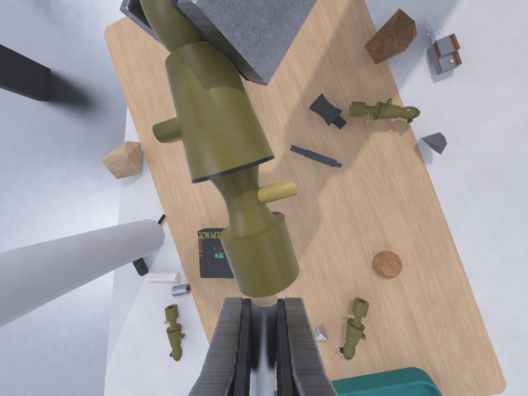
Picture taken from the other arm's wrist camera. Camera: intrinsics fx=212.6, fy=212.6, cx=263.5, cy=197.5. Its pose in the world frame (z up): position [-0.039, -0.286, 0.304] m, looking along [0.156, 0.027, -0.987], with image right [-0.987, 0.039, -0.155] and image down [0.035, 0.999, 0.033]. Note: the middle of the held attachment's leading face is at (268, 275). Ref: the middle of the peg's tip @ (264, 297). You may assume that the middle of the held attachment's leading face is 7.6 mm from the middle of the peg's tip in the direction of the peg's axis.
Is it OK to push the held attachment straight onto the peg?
No. Tilt the held attachment's back end 17.7° right and 3.7° away from the camera, pivoting on its leading end. Shift the held attachment 1.0 mm left and 0.8 mm away from the camera. Then push it straight on.
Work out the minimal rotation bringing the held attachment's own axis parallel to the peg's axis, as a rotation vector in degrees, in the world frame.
[6, -3, -17]
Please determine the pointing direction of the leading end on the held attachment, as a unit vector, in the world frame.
[-0.21, 0.95, -0.23]
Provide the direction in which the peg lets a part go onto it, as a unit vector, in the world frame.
[0.08, 0.99, -0.13]
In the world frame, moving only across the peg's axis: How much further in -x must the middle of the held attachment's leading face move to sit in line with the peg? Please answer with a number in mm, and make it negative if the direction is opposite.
-1.1
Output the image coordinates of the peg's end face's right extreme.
(277, 298)
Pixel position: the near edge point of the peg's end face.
(264, 306)
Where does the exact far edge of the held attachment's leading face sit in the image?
(268, 259)
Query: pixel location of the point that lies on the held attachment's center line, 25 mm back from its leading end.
(241, 191)
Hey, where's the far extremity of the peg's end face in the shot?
(264, 290)
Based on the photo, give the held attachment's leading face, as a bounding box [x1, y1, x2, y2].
[238, 257, 299, 298]
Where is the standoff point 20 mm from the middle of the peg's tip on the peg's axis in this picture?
(266, 232)
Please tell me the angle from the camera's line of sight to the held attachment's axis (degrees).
58.0°
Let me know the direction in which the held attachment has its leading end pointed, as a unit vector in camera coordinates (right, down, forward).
[0.28, 0.93, 0.22]
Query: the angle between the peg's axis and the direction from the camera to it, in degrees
54.9°
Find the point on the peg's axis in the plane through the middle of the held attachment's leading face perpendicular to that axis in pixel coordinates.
(265, 273)
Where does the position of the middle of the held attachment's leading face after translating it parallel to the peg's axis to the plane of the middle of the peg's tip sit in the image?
(267, 299)
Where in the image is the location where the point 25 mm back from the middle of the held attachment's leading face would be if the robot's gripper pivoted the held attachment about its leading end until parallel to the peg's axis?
(270, 187)
